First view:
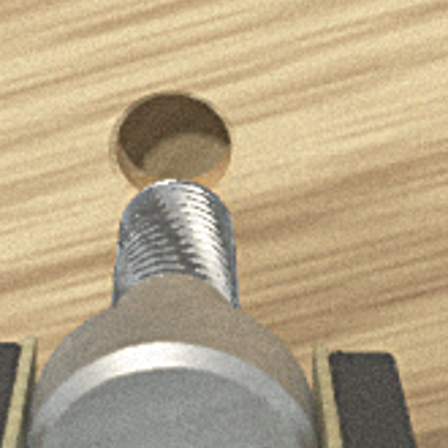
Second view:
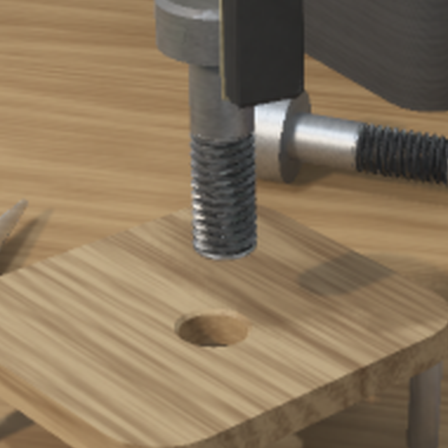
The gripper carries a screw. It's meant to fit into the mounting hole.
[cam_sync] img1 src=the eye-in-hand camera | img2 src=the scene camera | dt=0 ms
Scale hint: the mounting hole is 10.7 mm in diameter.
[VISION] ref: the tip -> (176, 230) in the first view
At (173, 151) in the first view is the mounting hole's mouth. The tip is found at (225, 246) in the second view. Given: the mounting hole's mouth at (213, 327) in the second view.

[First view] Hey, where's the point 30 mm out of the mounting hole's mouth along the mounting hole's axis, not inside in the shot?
(166, 301)
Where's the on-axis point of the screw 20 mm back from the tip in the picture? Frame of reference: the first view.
(174, 336)
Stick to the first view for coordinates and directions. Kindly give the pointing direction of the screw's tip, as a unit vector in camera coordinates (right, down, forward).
[0.05, -0.27, 0.96]
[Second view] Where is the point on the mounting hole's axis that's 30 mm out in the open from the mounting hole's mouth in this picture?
(215, 146)
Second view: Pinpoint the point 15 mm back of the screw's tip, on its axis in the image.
(223, 155)
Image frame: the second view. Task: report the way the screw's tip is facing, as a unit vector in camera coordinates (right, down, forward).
[0.01, 0.96, 0.29]
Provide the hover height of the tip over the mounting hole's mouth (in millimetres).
12.9
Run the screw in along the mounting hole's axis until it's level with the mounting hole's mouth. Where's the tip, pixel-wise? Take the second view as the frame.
(223, 323)
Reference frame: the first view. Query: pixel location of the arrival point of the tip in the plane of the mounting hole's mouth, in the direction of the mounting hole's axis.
(178, 171)
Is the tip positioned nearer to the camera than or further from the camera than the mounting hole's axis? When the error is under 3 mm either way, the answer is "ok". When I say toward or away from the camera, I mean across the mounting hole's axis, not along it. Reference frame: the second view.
ok
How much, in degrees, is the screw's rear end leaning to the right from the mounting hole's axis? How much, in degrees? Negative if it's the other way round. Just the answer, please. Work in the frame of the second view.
-2
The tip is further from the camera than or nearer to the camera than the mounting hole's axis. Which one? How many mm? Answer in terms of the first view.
2.0 mm further
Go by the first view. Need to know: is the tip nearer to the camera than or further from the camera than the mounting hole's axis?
further
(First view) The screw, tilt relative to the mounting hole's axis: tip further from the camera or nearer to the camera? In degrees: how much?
2 degrees further
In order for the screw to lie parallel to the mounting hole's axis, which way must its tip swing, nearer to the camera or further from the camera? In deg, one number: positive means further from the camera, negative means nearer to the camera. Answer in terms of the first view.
-2
